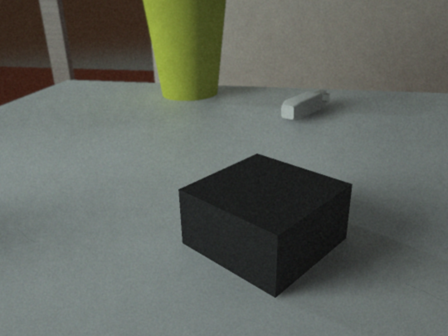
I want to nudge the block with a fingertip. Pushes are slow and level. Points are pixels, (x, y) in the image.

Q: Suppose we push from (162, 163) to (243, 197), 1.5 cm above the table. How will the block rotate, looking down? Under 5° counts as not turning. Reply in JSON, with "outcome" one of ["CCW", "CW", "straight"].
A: {"outcome": "straight"}

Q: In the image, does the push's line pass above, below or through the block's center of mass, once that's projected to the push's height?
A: Through it

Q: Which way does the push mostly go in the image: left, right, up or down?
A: right
